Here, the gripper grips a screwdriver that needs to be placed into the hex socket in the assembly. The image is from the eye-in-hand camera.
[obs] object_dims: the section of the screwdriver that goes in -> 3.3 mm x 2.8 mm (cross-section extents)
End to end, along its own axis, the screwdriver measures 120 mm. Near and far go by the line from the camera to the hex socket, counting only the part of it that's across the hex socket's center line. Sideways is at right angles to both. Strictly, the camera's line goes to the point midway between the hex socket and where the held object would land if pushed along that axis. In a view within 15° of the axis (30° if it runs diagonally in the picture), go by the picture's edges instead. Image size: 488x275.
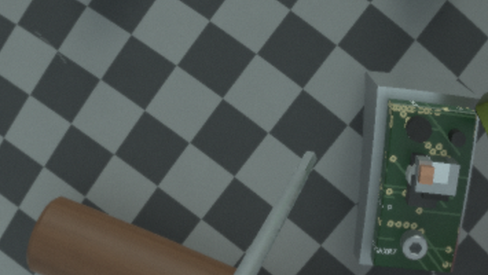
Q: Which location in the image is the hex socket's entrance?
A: (415, 248)
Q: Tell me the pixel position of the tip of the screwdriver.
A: (310, 156)
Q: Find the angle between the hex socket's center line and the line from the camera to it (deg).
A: 27.4°
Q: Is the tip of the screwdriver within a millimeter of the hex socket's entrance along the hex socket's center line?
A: No
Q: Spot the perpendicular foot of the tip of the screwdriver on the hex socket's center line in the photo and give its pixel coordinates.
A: (424, 268)
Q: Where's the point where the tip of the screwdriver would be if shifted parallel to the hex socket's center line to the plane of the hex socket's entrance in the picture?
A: (307, 144)
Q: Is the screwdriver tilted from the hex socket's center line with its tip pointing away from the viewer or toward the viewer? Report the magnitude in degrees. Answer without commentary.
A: Toward, 1.3°
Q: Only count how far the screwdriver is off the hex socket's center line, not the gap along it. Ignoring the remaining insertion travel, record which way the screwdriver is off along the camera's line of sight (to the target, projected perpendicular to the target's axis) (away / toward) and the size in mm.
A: Toward, 37 mm
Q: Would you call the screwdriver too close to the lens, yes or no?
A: Yes
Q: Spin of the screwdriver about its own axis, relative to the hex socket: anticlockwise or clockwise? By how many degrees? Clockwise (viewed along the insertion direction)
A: Hard to tell from this view: probably between 21.0° clockwise and 8.0° anticlockwise. A closer look or another angle would help.
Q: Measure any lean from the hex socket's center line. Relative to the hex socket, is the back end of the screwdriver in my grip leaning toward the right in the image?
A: No
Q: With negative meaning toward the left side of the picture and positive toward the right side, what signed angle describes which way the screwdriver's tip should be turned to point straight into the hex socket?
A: -17.1°
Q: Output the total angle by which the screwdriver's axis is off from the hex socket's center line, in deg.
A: 17.2°
